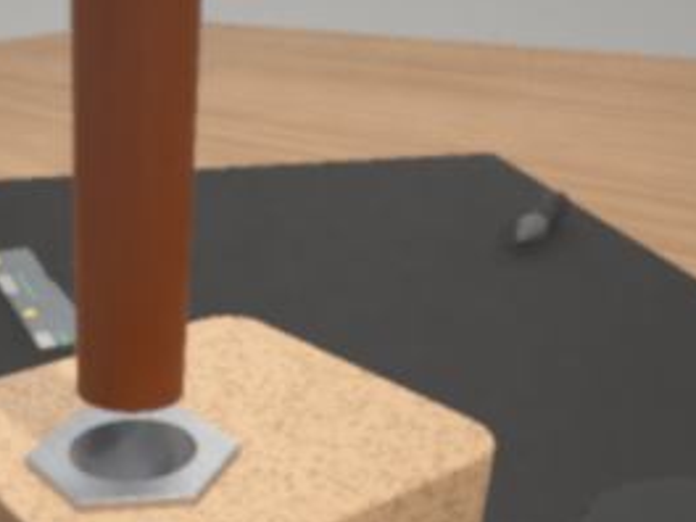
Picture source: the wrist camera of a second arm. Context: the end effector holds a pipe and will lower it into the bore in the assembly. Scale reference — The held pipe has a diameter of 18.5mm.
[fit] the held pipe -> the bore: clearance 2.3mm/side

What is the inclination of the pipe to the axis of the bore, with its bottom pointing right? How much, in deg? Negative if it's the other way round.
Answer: -3.6
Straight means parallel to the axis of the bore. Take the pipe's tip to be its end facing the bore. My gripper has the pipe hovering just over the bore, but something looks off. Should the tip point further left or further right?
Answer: Further right.
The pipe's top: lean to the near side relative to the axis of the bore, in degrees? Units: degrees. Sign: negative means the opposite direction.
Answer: -1.7
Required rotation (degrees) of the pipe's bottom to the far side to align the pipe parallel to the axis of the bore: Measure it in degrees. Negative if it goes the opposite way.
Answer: 1.7
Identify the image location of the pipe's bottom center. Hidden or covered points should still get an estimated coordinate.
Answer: [130, 390]
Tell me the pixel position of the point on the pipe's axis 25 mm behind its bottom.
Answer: [132, 244]
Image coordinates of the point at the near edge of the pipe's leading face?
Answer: [131, 413]
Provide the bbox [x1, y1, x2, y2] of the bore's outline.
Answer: [68, 418, 197, 481]
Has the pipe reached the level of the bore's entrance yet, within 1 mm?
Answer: no
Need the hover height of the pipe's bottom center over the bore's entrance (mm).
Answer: 11
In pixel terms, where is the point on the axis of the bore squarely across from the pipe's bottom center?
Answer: [129, 391]
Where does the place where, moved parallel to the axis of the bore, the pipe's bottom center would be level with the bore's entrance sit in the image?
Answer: [133, 447]
